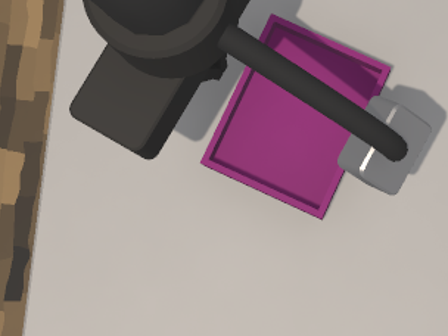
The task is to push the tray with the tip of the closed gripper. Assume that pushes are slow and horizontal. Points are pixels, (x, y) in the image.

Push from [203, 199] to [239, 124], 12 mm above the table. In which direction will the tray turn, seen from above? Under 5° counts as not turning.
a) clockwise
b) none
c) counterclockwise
a
